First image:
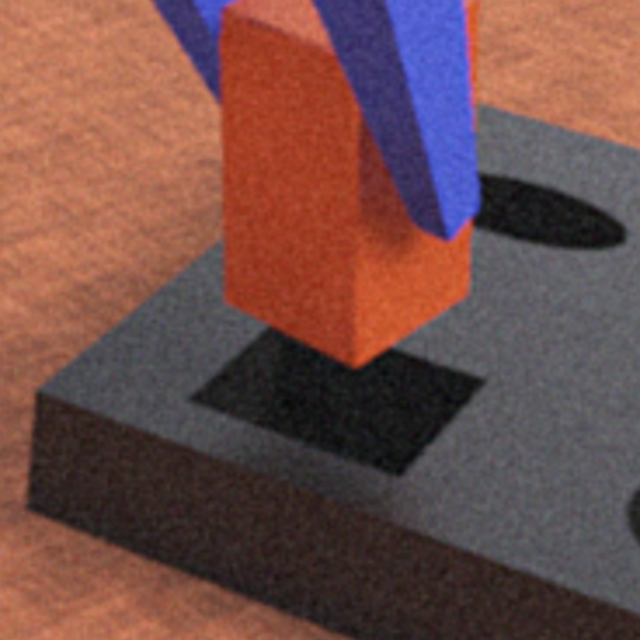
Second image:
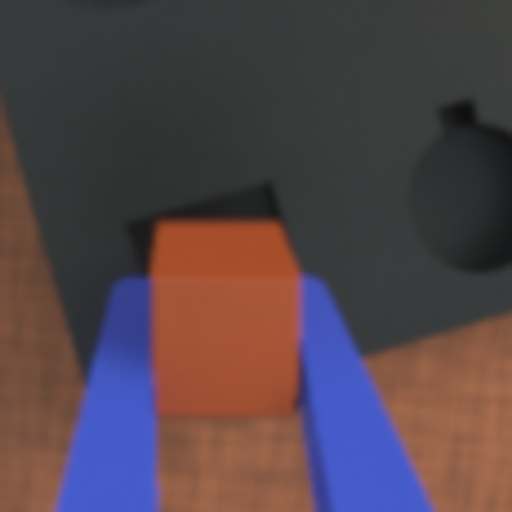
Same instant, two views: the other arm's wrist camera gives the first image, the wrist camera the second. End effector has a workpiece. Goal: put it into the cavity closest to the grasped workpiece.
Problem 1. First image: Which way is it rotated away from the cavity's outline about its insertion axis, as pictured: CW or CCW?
CW
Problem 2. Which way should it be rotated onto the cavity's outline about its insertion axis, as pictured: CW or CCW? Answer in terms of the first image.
CCW
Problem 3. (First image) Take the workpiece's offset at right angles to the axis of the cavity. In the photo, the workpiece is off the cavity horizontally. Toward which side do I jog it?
The right side
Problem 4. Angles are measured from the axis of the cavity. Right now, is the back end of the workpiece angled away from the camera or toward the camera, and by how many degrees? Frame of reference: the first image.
Toward the camera, 6 degrees
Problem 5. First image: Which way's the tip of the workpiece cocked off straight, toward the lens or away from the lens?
Away
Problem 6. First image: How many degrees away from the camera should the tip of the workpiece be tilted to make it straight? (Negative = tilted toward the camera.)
-6°
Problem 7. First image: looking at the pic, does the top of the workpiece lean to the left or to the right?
left
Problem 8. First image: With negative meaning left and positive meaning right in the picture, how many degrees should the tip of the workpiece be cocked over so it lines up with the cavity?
-7°
